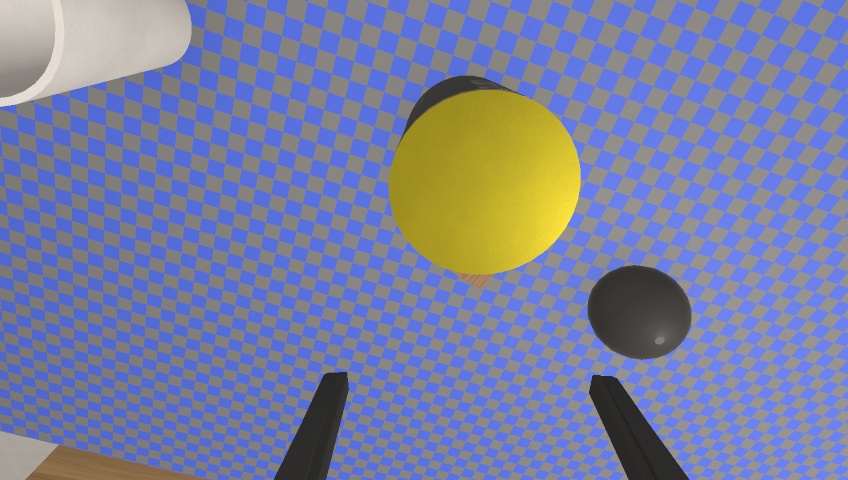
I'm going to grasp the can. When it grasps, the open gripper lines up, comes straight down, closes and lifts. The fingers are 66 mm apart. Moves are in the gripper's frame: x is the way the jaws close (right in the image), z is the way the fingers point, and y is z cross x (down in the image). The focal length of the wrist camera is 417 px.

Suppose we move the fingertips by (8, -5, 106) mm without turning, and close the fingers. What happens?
It slips out as the fingers close.

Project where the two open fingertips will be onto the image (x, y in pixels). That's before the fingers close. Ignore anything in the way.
(403, 221) and (535, 221)

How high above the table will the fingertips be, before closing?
71 mm

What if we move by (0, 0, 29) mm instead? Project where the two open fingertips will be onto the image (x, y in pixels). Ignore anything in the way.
(364, 319) and (560, 321)

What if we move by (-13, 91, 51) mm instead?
(356, 451) and (495, 454)

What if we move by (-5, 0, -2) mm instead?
(329, 384) and (574, 388)

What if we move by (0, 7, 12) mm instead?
(357, 370) and (573, 373)

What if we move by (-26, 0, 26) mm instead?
(286, 323) and (484, 325)

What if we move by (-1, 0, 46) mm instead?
(367, 292) and (544, 293)

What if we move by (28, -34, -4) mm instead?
(453, 279) and (743, 281)

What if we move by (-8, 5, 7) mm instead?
(328, 376) and (553, 379)
